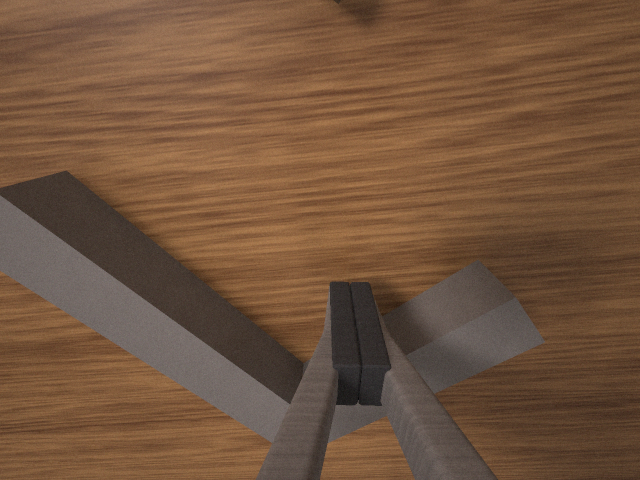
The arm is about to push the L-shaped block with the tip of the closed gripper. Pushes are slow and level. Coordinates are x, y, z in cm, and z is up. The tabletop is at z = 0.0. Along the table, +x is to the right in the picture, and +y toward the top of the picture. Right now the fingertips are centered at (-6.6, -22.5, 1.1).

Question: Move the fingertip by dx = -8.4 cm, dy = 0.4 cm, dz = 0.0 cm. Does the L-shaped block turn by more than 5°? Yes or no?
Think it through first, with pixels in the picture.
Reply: The push goes from (348, 298) to (109, 286).
In the picture, it goes mostly left.
The center of mass is at (279, 343).
The push's line passes above the center of mass.
Pushing left, above the center of mass, turns it counterclockwise.
Answer: Yes
